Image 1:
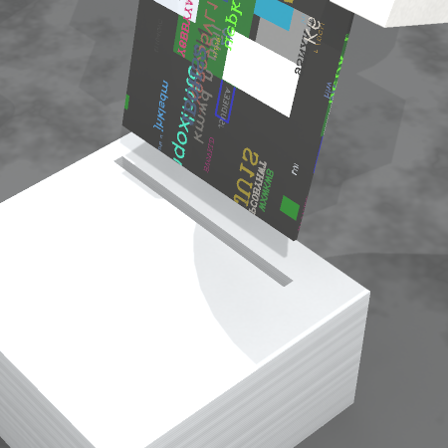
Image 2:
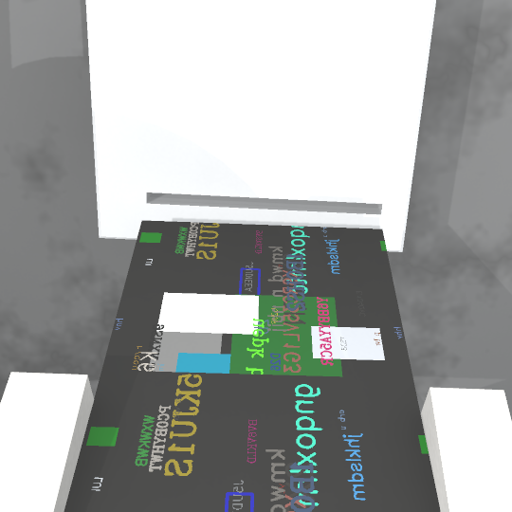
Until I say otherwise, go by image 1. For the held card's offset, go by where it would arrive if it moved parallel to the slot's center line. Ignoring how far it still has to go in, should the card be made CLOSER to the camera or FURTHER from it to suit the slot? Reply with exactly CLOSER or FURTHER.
CLOSER
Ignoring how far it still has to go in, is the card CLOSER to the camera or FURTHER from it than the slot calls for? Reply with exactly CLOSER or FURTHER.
FURTHER
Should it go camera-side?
Yes.
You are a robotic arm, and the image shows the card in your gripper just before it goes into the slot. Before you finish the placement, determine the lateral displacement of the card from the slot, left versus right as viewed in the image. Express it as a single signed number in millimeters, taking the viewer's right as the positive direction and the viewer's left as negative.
+1.3 mm
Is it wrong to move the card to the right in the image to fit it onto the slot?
Yes
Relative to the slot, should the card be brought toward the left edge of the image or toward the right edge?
It should be brought toward the left edge.
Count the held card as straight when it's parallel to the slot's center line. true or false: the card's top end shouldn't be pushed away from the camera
true
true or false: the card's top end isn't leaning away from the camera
false
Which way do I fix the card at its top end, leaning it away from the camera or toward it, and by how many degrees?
Toward the camera, 9°
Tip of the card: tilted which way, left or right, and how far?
9° to the left
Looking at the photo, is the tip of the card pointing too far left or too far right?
It's pointing too far left.
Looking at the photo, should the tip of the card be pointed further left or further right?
It should be pointed further right.
